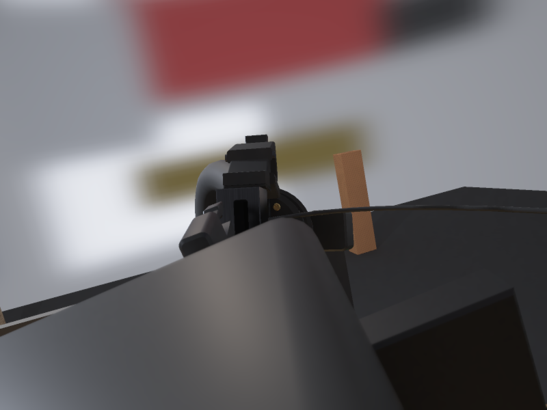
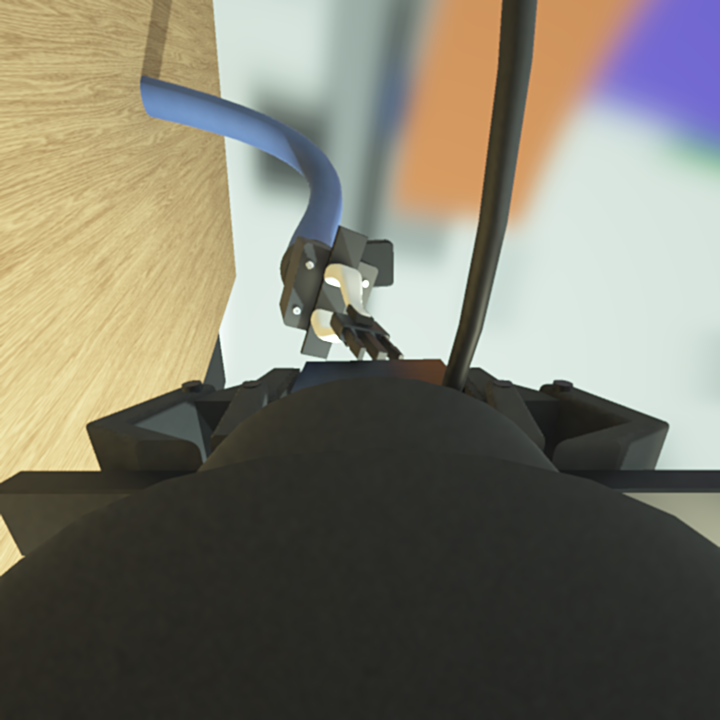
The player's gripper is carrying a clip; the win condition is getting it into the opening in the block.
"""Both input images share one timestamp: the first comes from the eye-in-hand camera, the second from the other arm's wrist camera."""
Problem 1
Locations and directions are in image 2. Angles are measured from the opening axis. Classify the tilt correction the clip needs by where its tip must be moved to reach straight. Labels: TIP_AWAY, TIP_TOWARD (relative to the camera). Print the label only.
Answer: TIP_TOWARD

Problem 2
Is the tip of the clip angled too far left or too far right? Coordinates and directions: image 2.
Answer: Too far right
